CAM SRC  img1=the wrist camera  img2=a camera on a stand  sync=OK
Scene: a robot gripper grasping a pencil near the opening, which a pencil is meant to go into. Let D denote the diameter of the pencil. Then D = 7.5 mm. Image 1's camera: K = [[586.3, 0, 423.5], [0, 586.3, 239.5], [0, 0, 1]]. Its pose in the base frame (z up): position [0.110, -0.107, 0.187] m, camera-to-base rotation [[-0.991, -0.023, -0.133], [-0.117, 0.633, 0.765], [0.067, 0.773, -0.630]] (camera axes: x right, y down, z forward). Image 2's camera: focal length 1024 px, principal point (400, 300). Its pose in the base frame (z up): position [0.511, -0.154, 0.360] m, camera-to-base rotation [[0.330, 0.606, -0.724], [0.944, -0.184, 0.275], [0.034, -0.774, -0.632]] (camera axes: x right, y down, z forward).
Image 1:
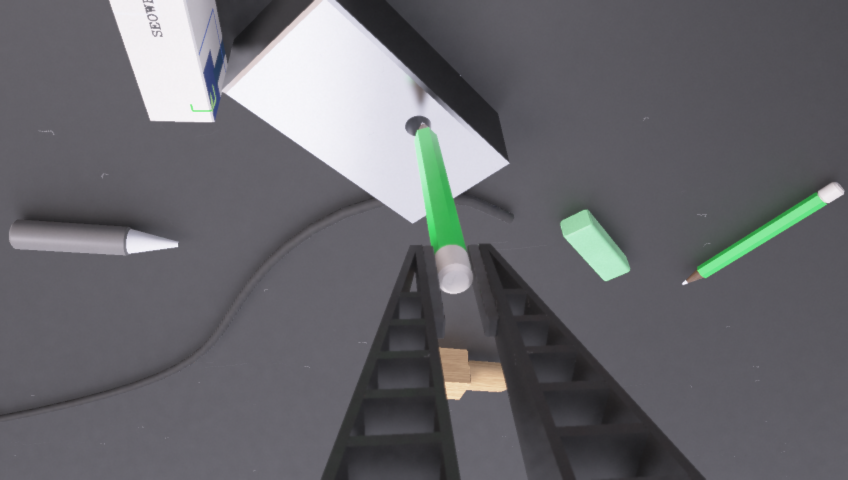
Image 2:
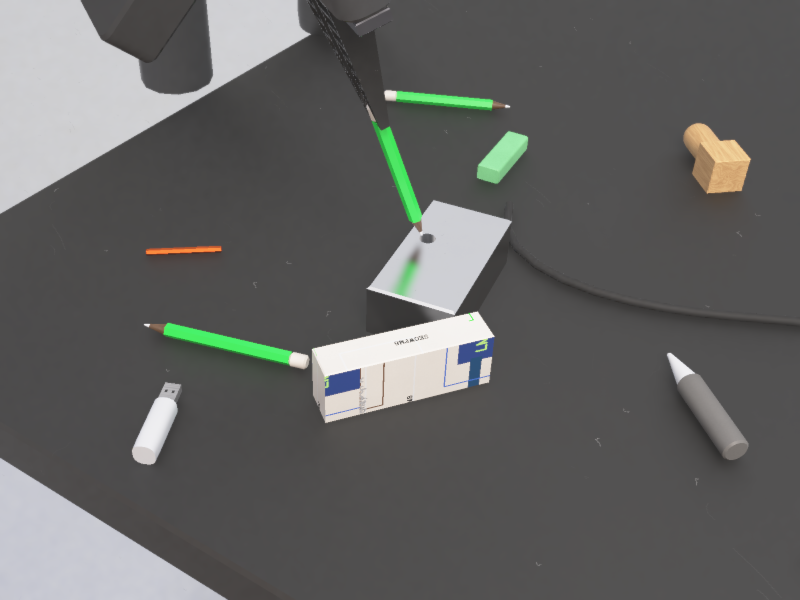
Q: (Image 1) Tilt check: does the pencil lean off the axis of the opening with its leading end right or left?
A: left
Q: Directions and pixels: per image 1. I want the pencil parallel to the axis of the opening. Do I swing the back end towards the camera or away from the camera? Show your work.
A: Leading end at (422, 123)
50 mm back along its center line: (436, 189)
If it were straight, that would be at (434, 238)
The difference has a component of 40.2 px towards the camera
At about 2.42 px/mm, that's 40.2 / 2.42 = 16.6 mm
Its back end leans asin(16.6 / 50) = 19° that way, so its leading end points away from the camera
=> away
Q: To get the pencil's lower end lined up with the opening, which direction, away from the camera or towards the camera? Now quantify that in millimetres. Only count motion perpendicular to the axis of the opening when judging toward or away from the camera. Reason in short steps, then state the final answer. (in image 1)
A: Image 1: leading end at (422, 123), opening at (418, 126)
Image 2: leading end at (421, 235), opening at (427, 238)
Let g be the gap along the axis, d the offset away from image 1's camera, and s the offset to the right in image 1
s ≈ 1.5 mm
In image 1 it looks -0.7 mm out along the axis: 0.64 g + 0.77 d = -0.7
In image 2 it looks -3.2 mm across the axis (right is positive): 0.84 d - 0.55 s = -3.2
Solving: g = 2.3 mm, d = -2.8 mm
=> away, 2.8 mm
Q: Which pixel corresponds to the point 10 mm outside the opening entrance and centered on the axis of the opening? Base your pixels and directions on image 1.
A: (420, 145)
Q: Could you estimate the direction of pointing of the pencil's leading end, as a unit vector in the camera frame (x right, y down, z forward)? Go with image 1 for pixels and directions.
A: [-0.07, -0.52, 0.85]
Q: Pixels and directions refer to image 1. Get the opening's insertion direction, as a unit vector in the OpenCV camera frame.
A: [-0.07, -0.77, 0.63]
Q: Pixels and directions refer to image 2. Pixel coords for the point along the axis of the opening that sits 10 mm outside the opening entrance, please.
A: (428, 223)
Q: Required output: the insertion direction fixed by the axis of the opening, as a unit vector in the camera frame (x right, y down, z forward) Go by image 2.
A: [-0.03, 0.77, 0.63]
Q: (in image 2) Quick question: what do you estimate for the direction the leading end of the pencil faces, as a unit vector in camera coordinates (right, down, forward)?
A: [0.27, 0.65, 0.71]
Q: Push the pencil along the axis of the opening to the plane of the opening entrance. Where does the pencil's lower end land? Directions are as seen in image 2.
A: (421, 238)
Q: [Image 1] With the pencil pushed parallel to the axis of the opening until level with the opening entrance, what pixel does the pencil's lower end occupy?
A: (422, 119)
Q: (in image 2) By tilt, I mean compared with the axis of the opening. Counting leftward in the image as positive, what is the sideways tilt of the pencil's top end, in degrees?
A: 17°
